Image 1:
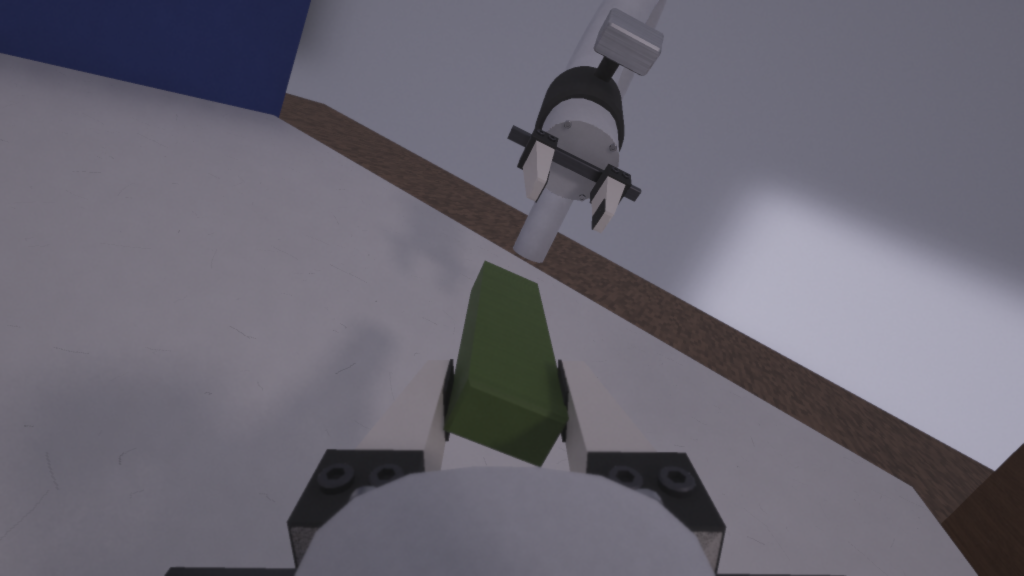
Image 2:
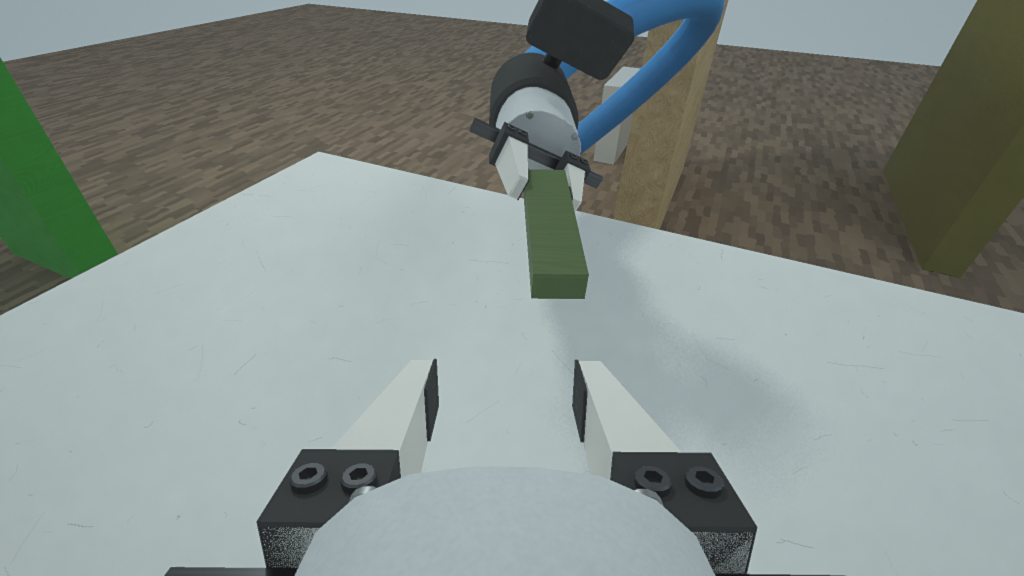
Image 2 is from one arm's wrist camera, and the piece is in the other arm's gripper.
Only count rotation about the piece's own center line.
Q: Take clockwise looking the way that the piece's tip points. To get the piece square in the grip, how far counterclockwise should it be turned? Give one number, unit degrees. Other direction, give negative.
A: 24
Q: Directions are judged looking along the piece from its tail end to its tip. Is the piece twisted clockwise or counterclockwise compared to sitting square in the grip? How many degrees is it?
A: clockwise, 24 deg
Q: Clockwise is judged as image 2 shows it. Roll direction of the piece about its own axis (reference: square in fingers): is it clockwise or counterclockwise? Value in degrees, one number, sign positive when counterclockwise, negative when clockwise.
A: 24
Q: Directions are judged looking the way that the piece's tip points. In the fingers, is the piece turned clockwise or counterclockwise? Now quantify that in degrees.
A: clockwise, 24 deg
